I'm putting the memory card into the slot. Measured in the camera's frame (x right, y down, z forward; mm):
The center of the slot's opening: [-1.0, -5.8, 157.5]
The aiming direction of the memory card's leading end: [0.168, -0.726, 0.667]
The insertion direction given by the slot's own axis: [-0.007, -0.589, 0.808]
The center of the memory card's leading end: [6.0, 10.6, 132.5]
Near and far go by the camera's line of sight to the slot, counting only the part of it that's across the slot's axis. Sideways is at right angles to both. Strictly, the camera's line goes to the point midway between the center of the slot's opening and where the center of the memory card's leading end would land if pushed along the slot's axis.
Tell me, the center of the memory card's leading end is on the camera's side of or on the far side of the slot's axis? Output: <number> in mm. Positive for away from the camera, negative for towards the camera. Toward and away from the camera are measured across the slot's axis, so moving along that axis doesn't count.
-1.2
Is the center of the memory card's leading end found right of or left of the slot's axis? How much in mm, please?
Right, 6.8 mm
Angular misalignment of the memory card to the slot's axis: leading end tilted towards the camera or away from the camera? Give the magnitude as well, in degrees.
Towards, 11°
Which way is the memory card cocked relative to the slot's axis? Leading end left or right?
Right
